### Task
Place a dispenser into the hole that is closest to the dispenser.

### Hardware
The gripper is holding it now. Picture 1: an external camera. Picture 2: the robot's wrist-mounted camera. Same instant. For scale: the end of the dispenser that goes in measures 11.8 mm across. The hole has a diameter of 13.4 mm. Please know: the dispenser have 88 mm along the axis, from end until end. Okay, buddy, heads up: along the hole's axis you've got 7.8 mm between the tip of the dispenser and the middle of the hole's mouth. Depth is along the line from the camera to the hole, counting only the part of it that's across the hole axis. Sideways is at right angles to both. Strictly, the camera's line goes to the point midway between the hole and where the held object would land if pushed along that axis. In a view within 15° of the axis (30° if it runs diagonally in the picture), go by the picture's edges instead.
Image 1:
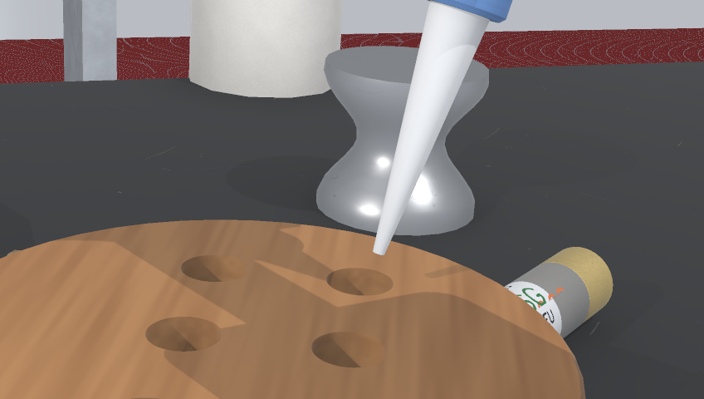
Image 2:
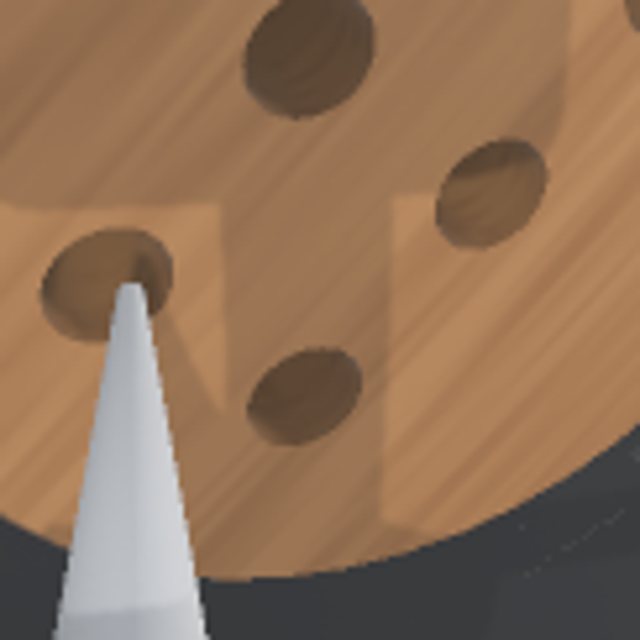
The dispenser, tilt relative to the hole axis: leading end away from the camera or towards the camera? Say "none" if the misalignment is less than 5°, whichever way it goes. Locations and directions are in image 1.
Towards

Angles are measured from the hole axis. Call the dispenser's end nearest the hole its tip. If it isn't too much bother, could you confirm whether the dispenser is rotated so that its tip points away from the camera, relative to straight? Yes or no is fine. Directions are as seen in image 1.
No

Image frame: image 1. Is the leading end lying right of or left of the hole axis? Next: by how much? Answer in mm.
3 mm right

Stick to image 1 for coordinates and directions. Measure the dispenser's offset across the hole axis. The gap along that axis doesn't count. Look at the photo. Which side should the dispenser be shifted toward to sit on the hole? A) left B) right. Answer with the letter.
A

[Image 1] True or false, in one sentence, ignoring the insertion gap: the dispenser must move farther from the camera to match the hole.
True, it must move farther from the camera.

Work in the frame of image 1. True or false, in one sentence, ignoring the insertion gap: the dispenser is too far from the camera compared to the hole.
False, it is not too far from the camera.

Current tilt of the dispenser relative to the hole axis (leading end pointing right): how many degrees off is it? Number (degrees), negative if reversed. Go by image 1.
-14

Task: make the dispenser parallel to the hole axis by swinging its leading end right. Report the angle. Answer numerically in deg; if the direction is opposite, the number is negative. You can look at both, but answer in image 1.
14

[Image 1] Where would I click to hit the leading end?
(378,253)

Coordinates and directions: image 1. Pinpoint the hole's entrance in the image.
(359,281)

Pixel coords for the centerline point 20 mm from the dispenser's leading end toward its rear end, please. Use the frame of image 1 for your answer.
(411,155)

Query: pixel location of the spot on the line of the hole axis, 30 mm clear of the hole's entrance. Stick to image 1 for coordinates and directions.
(371,136)

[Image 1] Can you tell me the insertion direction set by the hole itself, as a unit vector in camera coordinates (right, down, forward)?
[-0.07, 0.94, 0.34]

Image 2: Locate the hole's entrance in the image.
(107,286)

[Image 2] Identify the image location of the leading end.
(130,293)

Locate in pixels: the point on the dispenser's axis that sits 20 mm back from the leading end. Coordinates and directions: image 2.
(130,440)

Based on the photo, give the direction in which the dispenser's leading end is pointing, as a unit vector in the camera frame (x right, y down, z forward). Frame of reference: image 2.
[0.00, -0.48, 0.87]

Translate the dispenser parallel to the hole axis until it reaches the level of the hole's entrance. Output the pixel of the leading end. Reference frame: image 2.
(105,246)

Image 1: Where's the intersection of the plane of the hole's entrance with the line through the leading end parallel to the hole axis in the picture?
(375,289)
